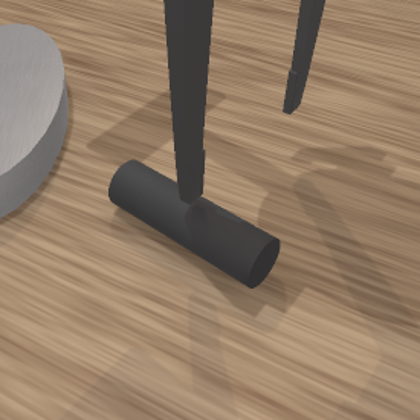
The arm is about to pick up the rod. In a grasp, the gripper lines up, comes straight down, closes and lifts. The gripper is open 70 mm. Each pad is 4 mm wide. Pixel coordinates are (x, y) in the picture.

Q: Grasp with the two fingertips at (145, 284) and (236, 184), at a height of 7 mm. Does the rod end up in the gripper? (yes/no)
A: yes
